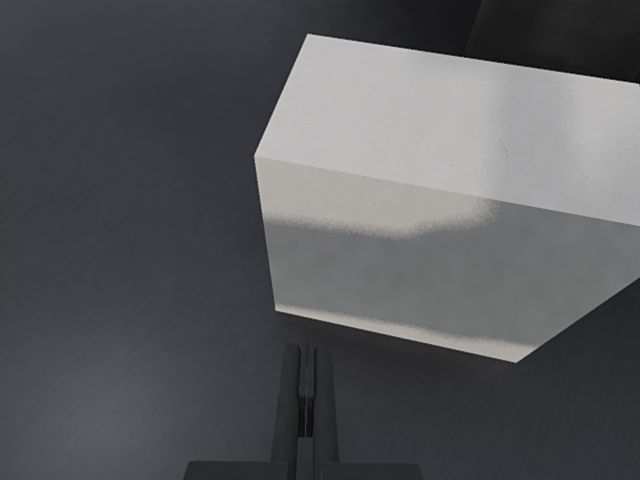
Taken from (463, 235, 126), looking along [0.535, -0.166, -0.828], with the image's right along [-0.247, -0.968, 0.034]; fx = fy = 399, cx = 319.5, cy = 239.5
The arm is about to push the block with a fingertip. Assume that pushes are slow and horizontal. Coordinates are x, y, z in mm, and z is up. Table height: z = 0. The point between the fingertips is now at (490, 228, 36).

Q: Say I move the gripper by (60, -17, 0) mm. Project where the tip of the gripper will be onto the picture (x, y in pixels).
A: (317, 161)

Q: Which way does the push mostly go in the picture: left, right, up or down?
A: up

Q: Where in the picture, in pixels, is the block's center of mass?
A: (424, 217)

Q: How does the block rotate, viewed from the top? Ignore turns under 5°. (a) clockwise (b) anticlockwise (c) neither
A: a

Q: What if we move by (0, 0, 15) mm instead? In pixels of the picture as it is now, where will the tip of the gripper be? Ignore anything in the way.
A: (307, 337)

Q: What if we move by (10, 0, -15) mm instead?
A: (298, 343)

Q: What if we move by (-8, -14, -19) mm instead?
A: (366, 398)

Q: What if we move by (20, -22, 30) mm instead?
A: (390, 190)
